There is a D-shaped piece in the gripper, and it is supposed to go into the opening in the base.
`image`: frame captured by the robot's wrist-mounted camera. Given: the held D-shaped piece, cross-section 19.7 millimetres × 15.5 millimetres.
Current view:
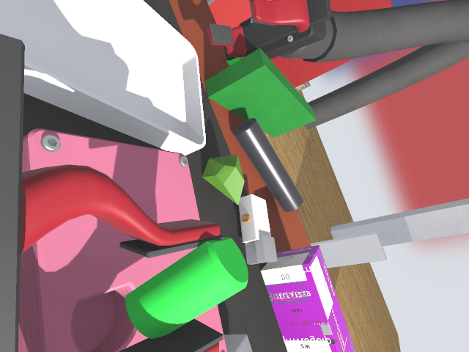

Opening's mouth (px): [110, 315]
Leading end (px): [148, 306]
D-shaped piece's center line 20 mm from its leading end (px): [197, 275]
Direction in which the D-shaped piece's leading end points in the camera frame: [-0.80, 0.57, 0.21]
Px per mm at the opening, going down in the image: 3.5
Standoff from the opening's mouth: 12 mm
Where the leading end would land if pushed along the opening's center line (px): [123, 309]
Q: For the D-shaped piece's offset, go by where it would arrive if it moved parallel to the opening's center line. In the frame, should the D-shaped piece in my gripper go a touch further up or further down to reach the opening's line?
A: down
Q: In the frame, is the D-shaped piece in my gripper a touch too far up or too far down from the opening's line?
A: up
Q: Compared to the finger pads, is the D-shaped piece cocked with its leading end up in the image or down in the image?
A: Down
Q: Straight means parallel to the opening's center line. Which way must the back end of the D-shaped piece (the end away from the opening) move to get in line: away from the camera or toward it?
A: Toward it
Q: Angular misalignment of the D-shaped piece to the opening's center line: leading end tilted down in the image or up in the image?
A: Down
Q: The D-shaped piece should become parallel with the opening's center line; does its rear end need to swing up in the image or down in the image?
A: Down
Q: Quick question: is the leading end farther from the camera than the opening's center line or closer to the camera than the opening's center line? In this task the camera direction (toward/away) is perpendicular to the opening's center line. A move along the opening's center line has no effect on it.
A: Farther
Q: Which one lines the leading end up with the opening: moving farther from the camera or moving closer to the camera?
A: Closer
